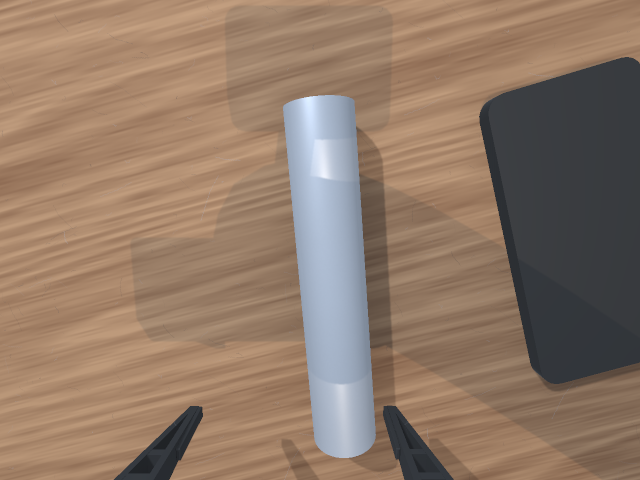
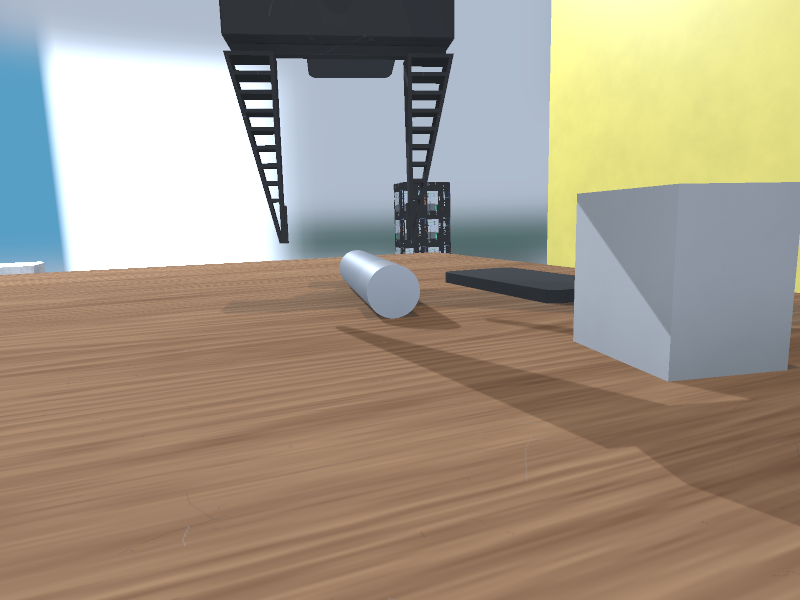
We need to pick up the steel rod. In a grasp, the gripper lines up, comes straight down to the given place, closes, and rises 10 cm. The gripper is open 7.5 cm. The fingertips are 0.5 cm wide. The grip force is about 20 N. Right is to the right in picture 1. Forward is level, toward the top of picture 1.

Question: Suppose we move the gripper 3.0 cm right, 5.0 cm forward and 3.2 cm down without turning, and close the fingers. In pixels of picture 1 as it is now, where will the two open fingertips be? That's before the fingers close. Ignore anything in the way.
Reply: (281, 275) and (433, 275)

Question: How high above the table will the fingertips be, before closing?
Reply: 1.3 cm

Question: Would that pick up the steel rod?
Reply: Yes
